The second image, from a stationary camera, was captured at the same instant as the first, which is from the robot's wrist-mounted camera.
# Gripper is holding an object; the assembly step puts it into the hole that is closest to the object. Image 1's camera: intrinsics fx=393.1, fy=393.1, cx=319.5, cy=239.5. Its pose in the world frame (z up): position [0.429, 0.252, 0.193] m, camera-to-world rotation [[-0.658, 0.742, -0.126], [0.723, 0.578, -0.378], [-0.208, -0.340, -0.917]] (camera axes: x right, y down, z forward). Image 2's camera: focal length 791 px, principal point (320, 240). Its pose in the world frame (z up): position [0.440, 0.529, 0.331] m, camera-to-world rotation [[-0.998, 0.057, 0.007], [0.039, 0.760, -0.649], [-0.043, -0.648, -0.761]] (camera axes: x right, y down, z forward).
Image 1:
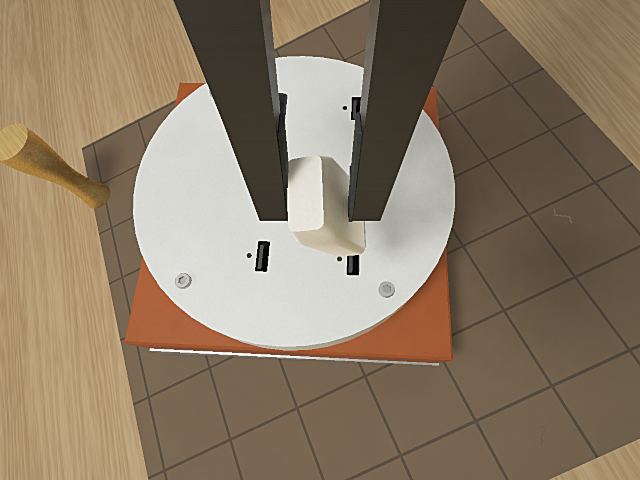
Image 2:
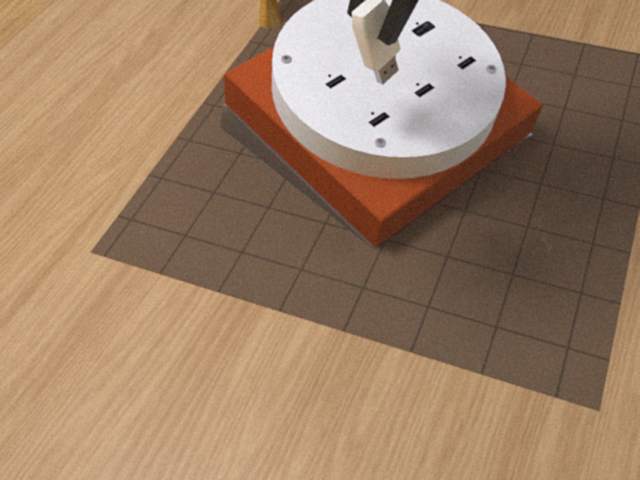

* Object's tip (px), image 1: (358, 228)
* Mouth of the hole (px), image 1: (353, 259)
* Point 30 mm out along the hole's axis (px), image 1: (357, 231)
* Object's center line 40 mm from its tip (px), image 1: (310, 196)
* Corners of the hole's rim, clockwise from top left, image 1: (347, 244), (359, 244), (359, 275), (346, 275)
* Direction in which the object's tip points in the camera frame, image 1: [0.34, 0.14, 0.93]
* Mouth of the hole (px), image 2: (379, 119)
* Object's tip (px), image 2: (387, 76)
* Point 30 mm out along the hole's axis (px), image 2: (387, 79)
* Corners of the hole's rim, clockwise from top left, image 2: (367, 122), (384, 111), (390, 116), (374, 127)
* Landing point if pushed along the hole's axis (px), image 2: (379, 119)
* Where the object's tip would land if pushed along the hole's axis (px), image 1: (353, 259)
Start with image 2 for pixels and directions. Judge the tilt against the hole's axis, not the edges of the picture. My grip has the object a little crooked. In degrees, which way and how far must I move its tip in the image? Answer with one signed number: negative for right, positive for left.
21°
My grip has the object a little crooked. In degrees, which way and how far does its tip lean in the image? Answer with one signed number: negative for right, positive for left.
-21°
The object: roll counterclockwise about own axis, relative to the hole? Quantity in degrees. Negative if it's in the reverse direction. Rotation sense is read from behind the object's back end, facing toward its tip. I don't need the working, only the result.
3
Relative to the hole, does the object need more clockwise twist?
Yes.
